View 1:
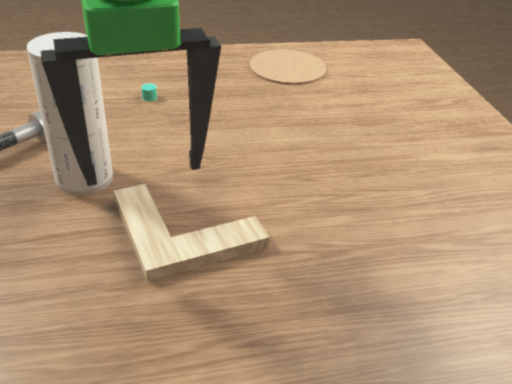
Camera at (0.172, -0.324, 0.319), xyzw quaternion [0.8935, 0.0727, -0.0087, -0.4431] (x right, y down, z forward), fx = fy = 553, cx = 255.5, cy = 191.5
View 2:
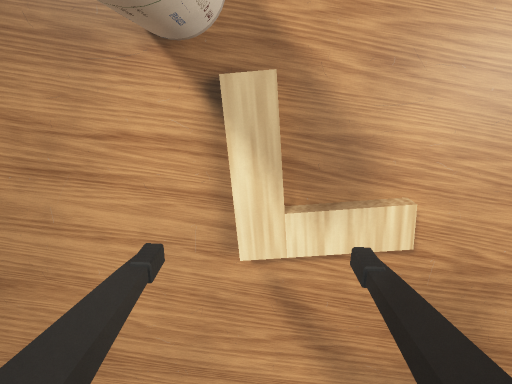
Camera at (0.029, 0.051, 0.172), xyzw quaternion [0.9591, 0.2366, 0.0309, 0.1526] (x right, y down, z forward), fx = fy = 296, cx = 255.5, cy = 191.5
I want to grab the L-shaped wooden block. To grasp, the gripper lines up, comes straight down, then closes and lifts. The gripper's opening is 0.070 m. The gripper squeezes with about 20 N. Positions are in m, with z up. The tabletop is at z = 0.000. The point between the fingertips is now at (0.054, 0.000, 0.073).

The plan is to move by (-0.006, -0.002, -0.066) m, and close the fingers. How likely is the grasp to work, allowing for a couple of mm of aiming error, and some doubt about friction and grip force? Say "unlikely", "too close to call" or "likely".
too close to call

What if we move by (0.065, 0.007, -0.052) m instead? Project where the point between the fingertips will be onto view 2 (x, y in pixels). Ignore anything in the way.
(365, 246)

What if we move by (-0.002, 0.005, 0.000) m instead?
(258, 242)

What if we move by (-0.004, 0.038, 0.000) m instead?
(298, 161)
